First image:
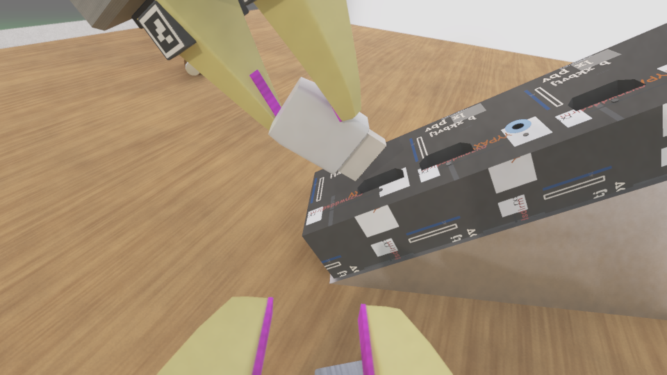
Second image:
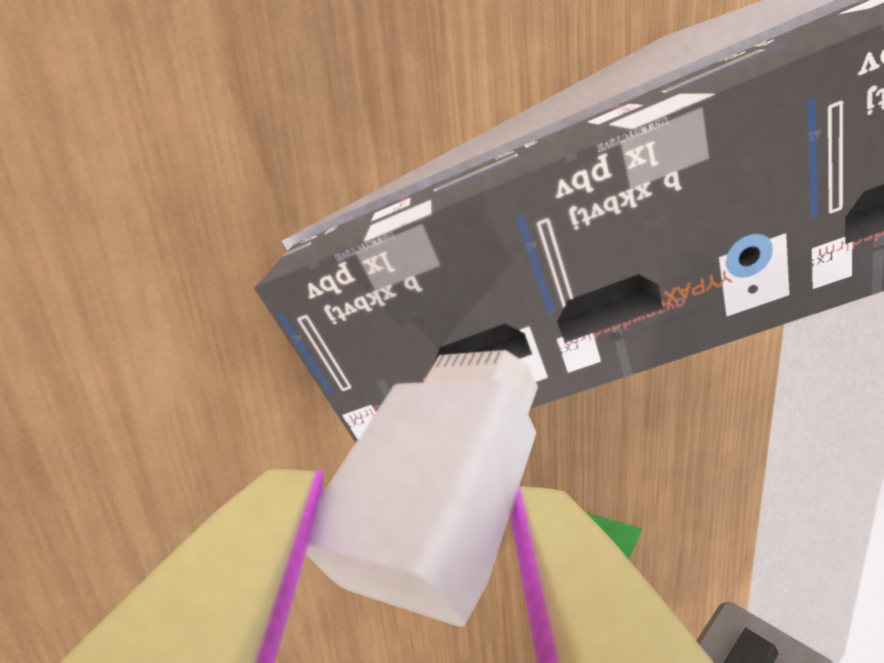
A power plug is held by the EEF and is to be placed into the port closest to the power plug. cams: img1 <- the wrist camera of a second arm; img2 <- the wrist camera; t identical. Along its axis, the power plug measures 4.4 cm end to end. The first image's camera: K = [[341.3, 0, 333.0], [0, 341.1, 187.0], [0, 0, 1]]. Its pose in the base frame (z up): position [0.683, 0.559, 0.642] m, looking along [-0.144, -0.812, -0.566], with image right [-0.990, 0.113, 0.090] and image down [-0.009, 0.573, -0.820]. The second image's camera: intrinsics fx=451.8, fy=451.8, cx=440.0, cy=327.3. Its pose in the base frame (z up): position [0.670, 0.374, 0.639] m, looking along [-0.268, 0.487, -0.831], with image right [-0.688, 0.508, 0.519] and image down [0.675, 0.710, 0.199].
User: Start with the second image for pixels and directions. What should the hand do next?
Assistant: Swing the power plug's rear end 26.7° right and 9.5° toward the camera, pivoting on its leading end. Shift the power plug 2.6 mm away from the camera. Then push it straight in.
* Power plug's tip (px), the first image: [369, 158]
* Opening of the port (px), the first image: [379, 180]
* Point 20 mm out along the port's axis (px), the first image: [361, 144]
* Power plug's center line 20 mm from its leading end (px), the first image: [332, 135]
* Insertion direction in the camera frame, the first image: [0.46, 0.75, 0.48]
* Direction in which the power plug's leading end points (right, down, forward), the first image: [0.83, 0.46, 0.32]
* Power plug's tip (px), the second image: [480, 370]
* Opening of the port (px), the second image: [479, 353]
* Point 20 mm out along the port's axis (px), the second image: [489, 407]
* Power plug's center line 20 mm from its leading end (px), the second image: [442, 447]
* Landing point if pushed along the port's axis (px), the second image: [475, 344]
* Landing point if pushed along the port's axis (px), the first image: [379, 177]
